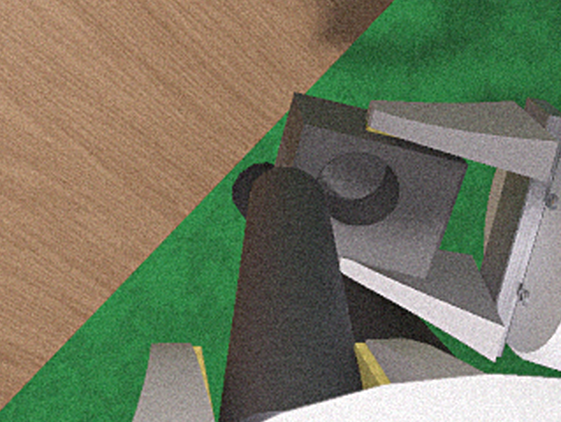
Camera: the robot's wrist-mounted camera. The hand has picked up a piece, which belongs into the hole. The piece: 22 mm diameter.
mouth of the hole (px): (358, 191)
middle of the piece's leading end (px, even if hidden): (287, 200)
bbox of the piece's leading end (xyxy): [256, 171, 319, 230]
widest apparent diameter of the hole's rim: 83 px
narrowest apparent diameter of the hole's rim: 72 px
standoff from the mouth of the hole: 31.1 mm
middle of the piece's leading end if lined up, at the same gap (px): (380, 243)
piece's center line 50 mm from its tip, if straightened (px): (308, 321)

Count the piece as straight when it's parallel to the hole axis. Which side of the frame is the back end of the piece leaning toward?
Left

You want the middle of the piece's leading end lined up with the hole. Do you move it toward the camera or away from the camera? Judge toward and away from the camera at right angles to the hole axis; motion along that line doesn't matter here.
away

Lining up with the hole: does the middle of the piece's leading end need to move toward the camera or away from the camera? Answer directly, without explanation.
away
